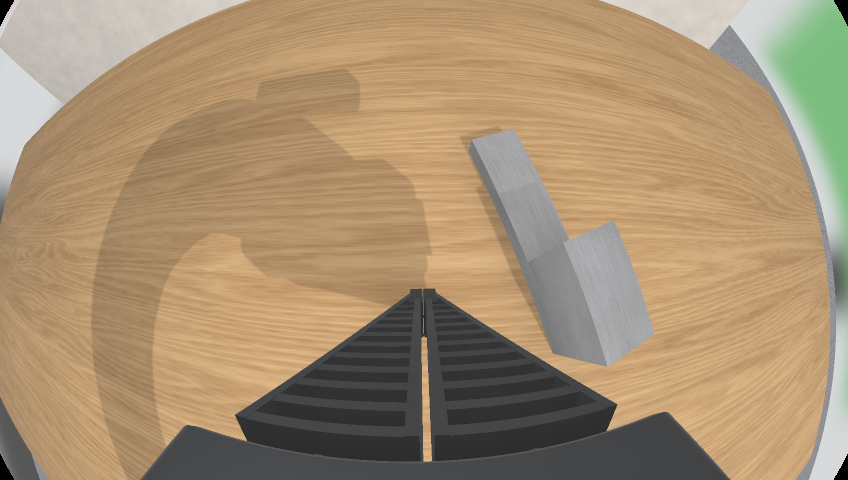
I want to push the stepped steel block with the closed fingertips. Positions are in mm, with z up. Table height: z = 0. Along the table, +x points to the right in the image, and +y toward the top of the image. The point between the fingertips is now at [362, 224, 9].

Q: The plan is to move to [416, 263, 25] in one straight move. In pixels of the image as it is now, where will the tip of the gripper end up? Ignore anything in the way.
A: [536, 219]

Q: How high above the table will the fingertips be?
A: 25 mm

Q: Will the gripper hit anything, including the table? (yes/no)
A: yes
